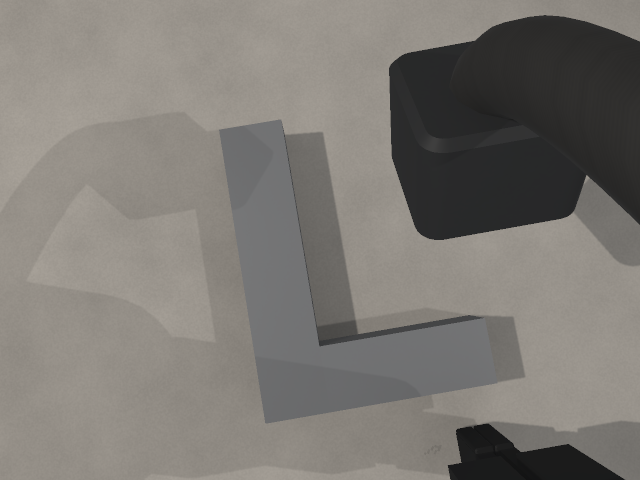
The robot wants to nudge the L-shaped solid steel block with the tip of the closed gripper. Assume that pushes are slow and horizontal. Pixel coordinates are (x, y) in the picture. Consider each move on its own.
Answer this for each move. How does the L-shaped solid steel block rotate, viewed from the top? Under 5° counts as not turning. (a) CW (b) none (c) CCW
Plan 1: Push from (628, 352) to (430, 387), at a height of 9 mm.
a
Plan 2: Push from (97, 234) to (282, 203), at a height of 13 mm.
a
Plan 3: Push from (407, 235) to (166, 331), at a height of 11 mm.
c
